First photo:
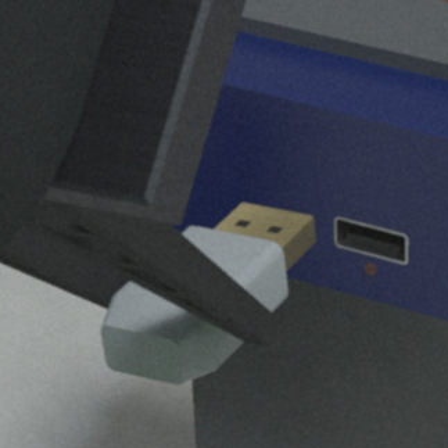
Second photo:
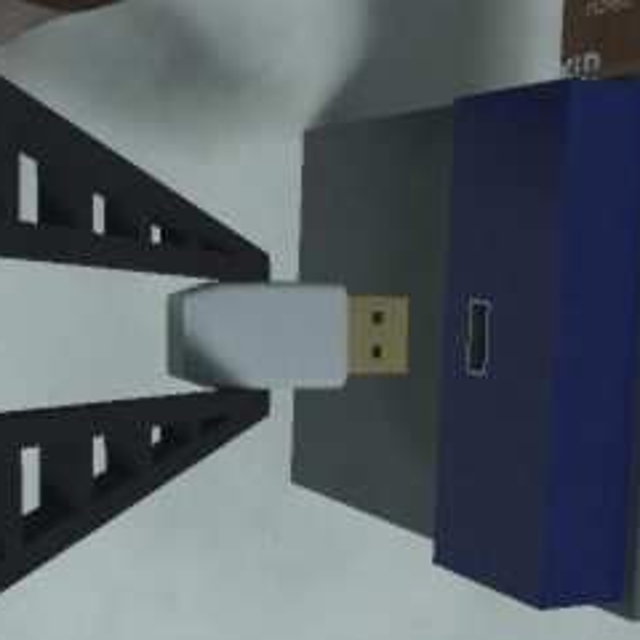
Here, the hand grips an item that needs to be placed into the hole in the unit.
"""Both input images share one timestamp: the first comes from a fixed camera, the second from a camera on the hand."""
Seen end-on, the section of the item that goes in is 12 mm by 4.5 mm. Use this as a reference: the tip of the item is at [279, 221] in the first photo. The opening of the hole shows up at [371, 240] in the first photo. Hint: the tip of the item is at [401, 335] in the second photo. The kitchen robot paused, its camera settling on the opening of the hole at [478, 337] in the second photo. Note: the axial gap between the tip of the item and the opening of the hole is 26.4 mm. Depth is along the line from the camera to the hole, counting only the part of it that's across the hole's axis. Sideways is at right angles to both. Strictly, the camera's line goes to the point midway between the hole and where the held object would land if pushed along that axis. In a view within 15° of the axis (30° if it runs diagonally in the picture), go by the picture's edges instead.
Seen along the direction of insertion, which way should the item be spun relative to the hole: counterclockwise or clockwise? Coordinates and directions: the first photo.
It should be spun clockwise.
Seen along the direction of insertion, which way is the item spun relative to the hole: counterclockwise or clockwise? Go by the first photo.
It's spun counterclockwise.
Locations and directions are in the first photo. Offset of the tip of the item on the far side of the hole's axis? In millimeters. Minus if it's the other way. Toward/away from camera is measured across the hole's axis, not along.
-12
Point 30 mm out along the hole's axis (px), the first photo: [279, 332]
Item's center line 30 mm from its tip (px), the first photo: [173, 324]
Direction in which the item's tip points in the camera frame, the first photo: [0.40, -0.53, 0.75]
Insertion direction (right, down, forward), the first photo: [0.40, -0.51, 0.76]
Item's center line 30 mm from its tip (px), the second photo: [226, 335]
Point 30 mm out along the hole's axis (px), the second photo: [330, 336]
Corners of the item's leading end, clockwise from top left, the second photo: [394, 297], [408, 296], [408, 373], [394, 372]
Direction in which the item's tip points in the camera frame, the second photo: [0.92, -0.01, 0.39]
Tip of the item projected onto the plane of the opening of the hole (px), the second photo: [536, 335]
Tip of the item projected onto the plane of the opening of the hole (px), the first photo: [362, 145]
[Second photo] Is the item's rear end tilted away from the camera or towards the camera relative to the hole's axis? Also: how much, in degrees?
Away, 1 degree
